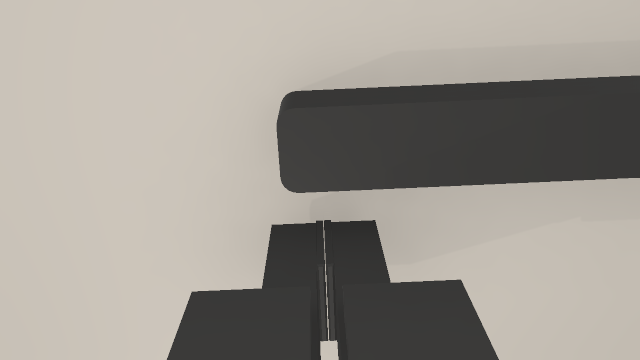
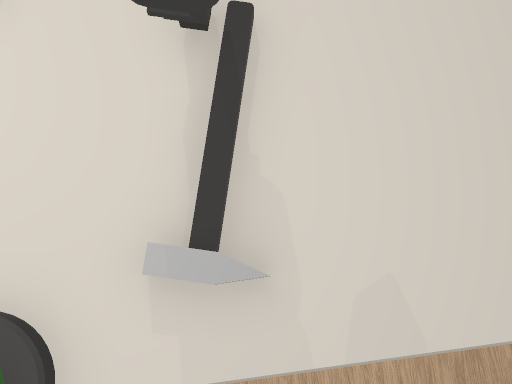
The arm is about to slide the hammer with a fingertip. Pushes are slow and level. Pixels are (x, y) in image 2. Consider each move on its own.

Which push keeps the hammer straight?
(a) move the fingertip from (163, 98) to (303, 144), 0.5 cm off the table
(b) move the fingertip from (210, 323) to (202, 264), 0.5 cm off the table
(b)

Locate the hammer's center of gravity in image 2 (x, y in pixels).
(200, 247)
